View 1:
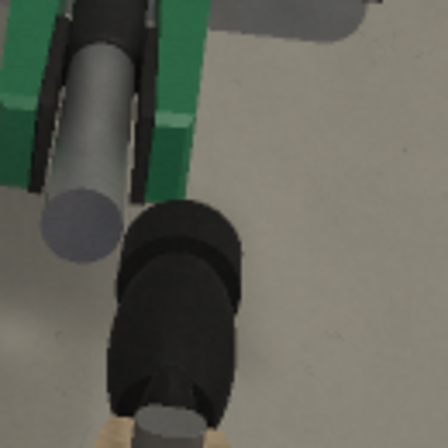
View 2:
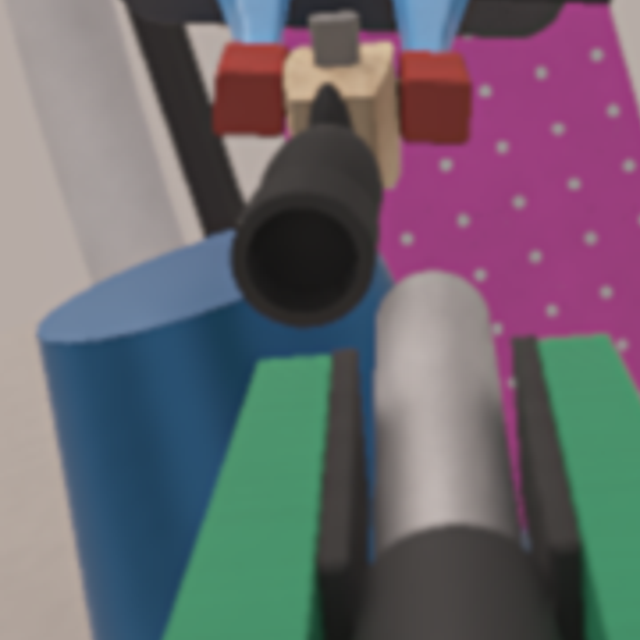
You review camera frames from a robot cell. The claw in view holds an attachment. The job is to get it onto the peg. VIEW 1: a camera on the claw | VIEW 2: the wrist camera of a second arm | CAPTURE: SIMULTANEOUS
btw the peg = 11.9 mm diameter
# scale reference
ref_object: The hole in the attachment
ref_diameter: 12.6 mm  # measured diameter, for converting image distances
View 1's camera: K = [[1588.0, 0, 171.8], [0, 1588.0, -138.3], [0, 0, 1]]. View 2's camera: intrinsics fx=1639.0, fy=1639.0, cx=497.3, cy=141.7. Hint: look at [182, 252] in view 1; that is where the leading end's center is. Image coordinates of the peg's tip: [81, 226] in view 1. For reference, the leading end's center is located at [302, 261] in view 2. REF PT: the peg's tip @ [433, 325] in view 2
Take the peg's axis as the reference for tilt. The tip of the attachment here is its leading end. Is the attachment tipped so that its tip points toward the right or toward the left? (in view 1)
Its tip points toward the right.
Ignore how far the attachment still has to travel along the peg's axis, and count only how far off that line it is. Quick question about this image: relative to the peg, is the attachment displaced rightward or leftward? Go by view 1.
It's displaced rightward.
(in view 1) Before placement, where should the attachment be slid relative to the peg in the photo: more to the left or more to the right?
It should be slid more to the left.
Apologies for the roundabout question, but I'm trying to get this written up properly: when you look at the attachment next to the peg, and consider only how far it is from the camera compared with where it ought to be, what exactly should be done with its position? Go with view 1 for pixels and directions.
Move it farther from the camera
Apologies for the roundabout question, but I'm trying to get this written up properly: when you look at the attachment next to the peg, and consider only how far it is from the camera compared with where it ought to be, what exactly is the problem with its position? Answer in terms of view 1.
It's too close to the camera
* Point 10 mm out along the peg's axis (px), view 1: [77, 261]
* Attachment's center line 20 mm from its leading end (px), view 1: [173, 334]
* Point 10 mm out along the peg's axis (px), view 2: [430, 290]
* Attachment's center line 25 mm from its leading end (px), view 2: [321, 193]
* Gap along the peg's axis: 12 mm
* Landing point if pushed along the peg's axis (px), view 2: [297, 299]
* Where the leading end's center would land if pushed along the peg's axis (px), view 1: [182, 211]
